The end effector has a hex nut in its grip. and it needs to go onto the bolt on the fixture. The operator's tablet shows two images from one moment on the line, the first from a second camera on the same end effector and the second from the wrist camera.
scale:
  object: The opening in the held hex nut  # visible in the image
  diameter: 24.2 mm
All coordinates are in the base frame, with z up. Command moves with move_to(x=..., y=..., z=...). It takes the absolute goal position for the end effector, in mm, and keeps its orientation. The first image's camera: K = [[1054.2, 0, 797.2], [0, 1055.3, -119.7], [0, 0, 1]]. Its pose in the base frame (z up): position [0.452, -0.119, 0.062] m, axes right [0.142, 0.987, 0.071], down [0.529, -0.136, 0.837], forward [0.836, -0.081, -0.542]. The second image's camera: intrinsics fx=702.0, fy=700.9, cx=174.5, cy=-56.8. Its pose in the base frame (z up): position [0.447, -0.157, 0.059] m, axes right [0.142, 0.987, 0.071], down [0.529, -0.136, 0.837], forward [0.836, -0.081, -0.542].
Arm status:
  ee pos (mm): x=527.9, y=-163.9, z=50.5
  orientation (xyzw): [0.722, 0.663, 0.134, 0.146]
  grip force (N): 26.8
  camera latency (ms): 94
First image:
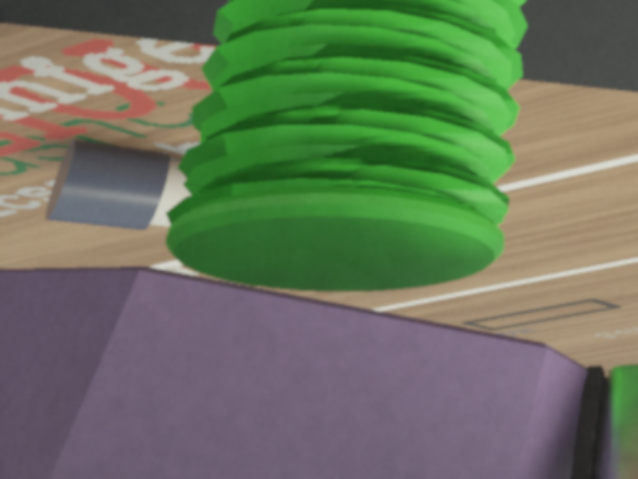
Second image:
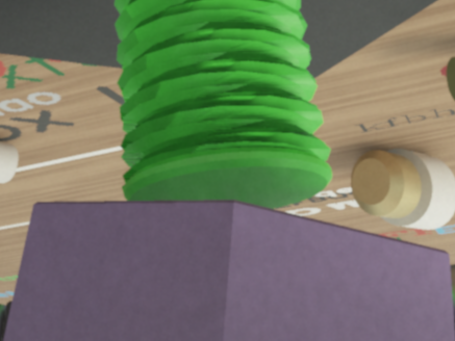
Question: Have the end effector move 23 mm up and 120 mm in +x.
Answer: move_to(x=647.9, y=-163.9, z=73.5)

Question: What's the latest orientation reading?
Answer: [0.722, 0.663, 0.134, 0.146]

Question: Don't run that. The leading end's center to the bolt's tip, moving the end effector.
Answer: move_to(x=527.9, y=-163.9, z=45.3)
